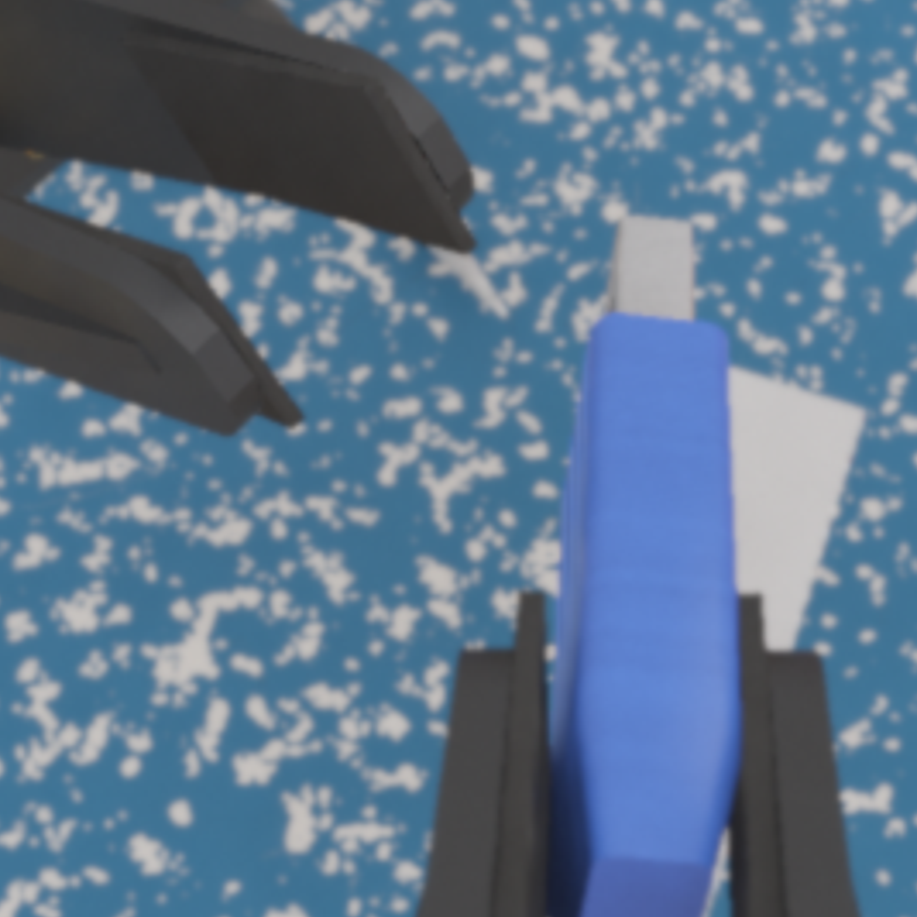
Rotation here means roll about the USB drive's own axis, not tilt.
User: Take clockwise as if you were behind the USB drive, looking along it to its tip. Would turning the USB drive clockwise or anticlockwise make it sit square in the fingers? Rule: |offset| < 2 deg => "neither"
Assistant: anticlockwise
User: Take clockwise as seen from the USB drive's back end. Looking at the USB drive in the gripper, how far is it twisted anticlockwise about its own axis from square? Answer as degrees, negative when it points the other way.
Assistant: -8
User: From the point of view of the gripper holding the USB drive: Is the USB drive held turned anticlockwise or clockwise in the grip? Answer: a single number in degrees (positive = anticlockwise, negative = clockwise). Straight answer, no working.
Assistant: -8
